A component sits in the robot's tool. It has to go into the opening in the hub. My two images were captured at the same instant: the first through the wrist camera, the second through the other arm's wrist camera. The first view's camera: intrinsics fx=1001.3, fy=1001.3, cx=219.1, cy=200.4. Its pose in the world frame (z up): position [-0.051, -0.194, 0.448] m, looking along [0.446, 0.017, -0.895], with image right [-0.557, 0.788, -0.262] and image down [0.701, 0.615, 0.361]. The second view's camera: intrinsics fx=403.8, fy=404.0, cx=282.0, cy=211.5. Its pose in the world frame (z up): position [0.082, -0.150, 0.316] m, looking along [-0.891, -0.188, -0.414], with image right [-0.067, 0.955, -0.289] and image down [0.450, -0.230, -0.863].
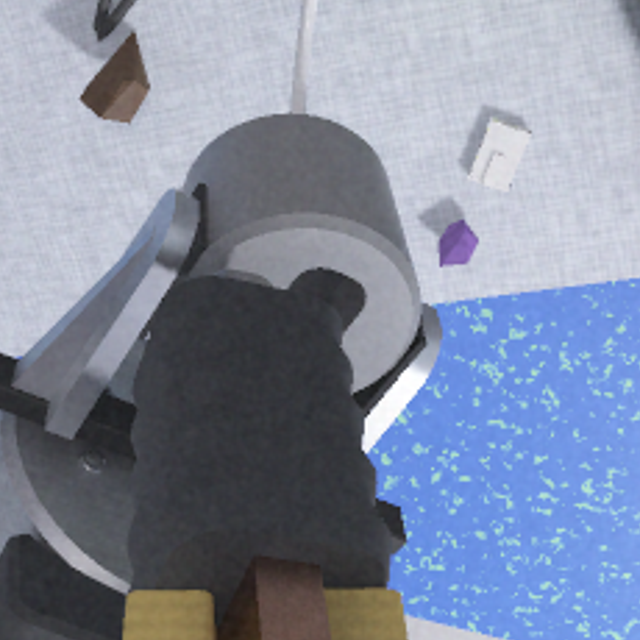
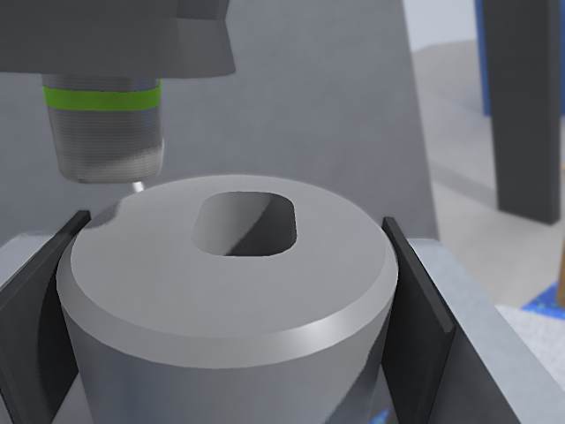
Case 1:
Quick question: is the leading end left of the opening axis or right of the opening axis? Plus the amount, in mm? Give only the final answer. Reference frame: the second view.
left, 16.4 mm
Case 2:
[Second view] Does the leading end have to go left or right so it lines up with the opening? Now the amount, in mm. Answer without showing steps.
right, 16.4 mm
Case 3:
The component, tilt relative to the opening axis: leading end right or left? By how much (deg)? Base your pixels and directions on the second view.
left, 2.2°
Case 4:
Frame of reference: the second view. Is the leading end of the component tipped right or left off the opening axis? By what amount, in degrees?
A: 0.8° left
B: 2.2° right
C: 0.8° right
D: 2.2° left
D
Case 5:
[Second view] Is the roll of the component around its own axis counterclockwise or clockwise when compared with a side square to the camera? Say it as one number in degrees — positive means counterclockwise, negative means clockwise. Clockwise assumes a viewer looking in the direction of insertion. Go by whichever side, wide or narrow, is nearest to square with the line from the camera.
-8.8
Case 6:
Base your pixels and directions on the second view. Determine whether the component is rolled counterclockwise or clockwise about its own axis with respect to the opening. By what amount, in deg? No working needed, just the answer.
counterclockwise, 11.9°
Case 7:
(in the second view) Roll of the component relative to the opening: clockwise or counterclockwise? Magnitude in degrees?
counterclockwise, 11.9°
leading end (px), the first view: (231, 309)
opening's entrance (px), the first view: (314, 313)
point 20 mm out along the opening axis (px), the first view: (325, 392)
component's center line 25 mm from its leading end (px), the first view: (241, 420)
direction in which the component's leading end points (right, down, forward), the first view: [-0.05, -0.55, 0.84]
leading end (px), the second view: (117, 160)
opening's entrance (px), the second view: (246, 219)
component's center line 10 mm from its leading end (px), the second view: (108, 80)
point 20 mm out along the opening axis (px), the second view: (245, 72)
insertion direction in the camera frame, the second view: [-0.04, 0.89, 0.45]
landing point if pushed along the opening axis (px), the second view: (126, 217)
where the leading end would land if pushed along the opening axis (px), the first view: (230, 278)
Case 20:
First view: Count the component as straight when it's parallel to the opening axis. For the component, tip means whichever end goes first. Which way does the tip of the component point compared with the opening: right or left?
Left
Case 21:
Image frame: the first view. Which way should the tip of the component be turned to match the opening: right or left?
Right
